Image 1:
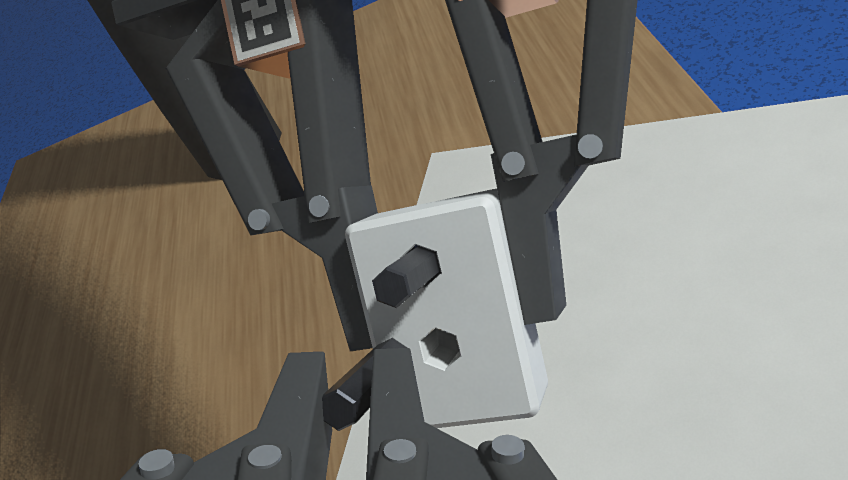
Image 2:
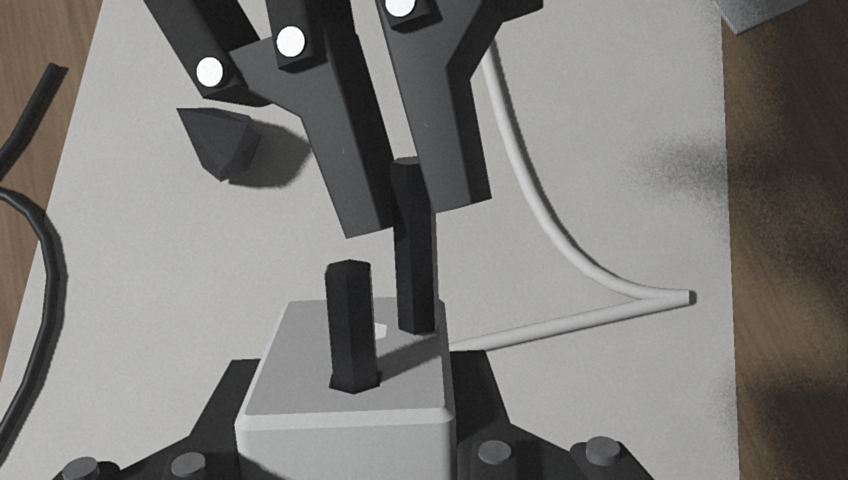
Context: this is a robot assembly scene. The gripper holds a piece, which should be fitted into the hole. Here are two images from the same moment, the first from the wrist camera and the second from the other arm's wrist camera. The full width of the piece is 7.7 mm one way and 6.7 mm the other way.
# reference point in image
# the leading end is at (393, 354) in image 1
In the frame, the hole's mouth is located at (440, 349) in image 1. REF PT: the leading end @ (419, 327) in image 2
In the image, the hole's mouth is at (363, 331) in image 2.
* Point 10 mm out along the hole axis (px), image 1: (426, 365)
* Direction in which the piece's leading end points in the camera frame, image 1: [0.28, -0.18, 0.94]
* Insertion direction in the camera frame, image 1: [0.28, -0.18, 0.94]
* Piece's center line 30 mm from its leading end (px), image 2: (412, 162)
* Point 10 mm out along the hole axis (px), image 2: (359, 279)
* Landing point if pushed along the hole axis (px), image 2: (419, 330)
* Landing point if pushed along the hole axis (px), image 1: (394, 353)
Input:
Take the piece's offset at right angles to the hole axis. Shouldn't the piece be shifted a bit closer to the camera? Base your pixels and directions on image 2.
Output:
No
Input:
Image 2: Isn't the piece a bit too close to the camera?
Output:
Yes
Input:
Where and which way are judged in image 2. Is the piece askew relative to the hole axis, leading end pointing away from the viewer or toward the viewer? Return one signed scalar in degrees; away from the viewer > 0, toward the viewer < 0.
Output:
0
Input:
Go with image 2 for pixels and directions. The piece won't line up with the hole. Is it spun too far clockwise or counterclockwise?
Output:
It's spun 14° too far clockwise.
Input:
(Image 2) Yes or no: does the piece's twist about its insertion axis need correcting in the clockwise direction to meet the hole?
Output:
No
